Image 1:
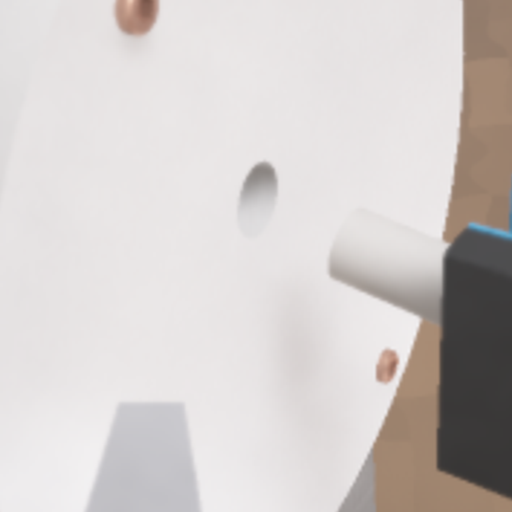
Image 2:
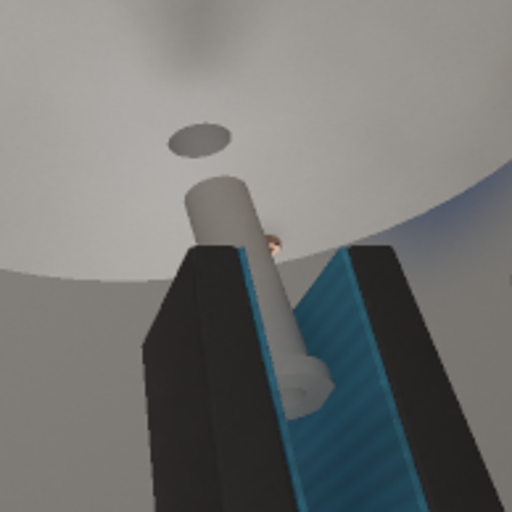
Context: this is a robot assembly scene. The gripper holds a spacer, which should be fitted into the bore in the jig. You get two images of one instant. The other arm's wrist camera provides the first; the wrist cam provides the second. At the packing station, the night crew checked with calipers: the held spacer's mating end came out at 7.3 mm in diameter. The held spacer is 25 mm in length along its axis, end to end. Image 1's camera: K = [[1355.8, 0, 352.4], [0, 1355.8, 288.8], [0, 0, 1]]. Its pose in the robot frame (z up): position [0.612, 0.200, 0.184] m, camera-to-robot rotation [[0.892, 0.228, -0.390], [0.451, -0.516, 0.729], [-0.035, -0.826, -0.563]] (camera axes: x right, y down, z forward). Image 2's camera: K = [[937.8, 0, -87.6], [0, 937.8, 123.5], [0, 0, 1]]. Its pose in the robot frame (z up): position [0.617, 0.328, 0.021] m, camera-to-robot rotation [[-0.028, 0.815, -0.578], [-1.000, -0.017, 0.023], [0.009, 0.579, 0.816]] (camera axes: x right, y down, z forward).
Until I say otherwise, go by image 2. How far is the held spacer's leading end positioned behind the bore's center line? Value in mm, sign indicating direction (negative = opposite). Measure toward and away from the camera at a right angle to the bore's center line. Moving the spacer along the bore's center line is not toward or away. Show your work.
Image 2: tip at (215, 196), bore at (199, 141)
Image 1: tip at (348, 243), bore at (258, 200)
Let g be the gap along the axis, d the offset away from image 2's camera, and s the offset to the right in image 2
s ≈ 0.7 mm
In image 2 it looks 6.6 mm out along the axis: 0.84 g + 0.55 d = 6.6
In image 1 it looks 9.2 mm out along the axis: 0.89 g - 0.38 d - 0.28 s = 9.2
Solving: g = 9.5 mm, d = -2.5 mm
Answer: -2.5

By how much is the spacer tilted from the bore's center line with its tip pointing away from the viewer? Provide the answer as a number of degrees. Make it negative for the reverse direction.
7

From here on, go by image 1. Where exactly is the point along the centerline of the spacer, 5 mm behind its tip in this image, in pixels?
(394, 263)

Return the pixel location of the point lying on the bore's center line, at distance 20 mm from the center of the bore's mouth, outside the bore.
(449, 245)

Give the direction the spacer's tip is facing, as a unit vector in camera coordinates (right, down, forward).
[-0.86, -0.38, 0.35]

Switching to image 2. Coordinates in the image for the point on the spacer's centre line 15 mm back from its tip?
(252, 306)

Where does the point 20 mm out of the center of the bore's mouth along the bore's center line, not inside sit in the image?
(226, 288)

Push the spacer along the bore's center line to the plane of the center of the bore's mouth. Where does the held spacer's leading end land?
(203, 129)

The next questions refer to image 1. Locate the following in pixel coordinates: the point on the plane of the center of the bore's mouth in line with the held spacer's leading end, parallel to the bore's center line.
(260, 222)

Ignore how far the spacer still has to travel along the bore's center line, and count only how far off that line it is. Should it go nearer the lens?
Yes

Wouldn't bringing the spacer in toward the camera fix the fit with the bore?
Yes

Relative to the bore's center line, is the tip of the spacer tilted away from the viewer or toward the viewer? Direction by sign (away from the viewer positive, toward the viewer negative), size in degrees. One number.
-2
